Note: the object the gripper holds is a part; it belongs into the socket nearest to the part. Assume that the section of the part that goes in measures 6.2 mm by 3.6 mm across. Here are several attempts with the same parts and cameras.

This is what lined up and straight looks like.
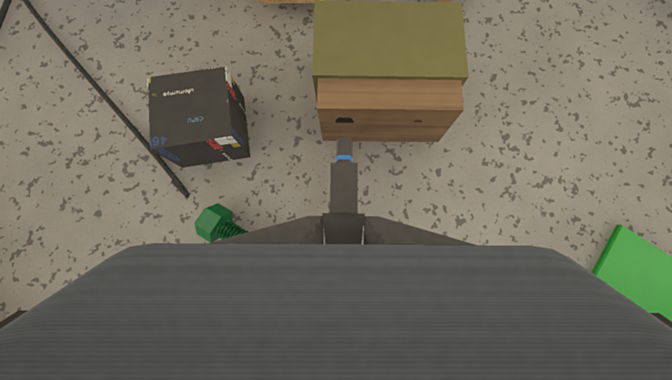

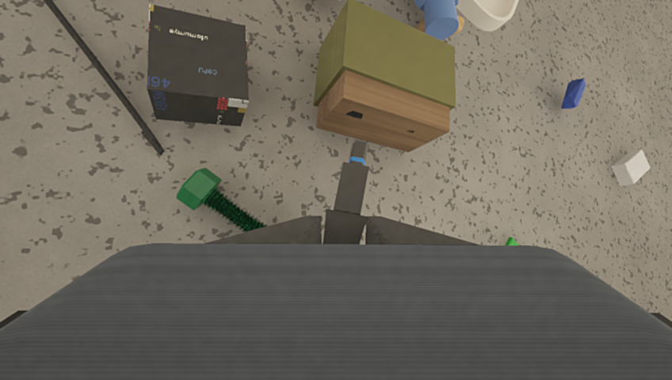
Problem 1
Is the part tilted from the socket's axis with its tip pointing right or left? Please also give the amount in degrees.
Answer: 6.6 deg right

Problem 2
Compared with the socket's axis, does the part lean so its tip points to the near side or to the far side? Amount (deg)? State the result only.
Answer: 2.9 deg to the far side

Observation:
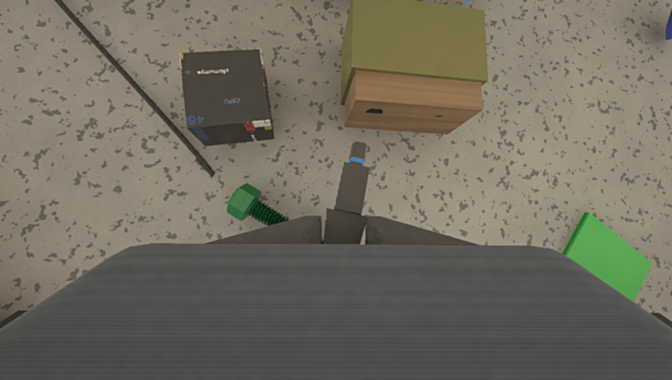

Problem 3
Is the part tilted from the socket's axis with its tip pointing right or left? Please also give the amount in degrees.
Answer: 8.8 deg right

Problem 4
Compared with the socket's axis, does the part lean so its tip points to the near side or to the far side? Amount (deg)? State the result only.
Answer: 10.9 deg to the far side

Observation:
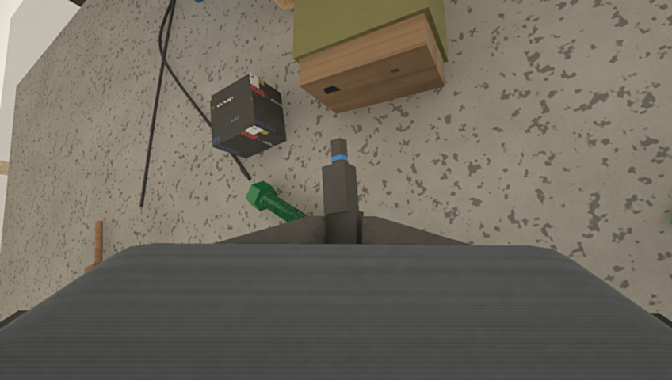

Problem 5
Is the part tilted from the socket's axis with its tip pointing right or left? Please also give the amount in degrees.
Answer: 3.0 deg left

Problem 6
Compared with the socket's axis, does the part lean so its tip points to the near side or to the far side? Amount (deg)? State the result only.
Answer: 3.7 deg to the far side

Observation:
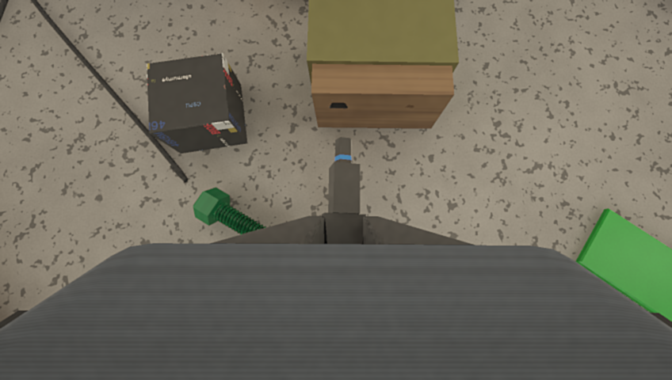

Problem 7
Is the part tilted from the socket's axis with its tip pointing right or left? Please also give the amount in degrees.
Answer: 0.0 deg

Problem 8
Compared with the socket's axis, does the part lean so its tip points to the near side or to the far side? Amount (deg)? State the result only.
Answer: 0.0 deg

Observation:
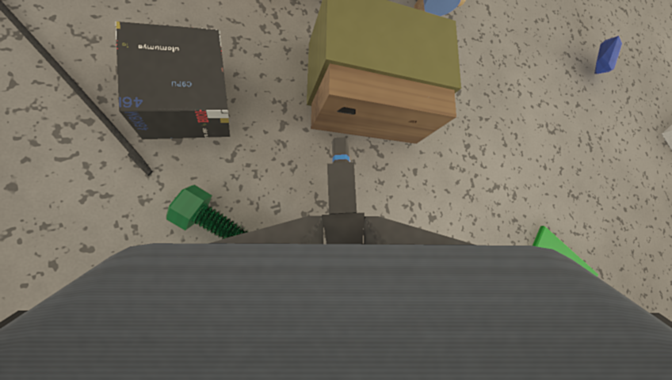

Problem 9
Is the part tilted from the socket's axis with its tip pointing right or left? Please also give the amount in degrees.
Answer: 3.2 deg left

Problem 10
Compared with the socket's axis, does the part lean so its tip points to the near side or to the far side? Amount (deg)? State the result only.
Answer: 1.0 deg to the near side

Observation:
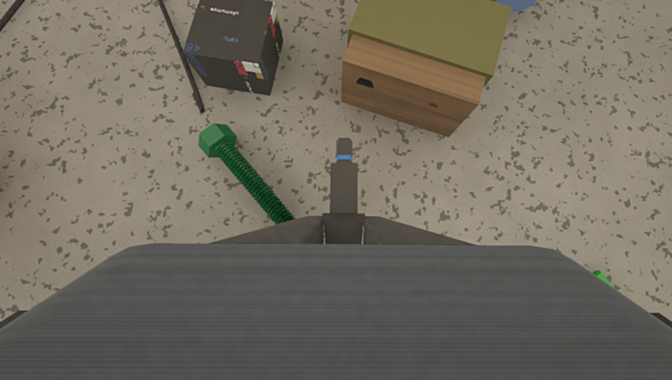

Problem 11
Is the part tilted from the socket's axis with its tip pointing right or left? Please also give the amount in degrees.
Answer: 18.4 deg left

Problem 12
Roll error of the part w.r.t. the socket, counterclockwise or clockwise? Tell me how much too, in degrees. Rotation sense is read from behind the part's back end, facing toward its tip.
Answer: 1.5 deg counterclockwise

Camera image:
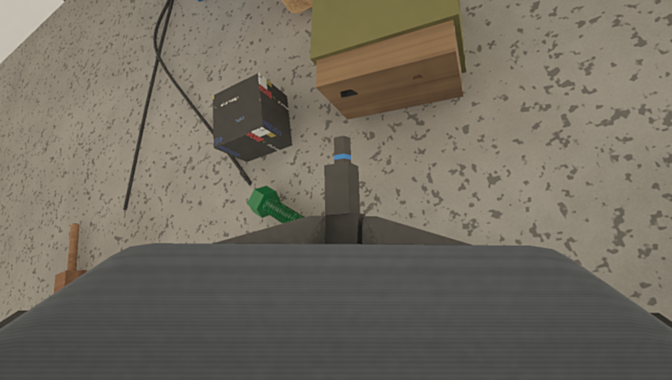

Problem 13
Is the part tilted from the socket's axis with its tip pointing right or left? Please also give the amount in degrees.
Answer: 2.4 deg left

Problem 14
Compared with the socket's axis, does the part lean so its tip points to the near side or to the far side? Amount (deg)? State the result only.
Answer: 4.7 deg to the near side

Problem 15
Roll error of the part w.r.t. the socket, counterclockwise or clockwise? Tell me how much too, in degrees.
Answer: 3.5 deg counterclockwise
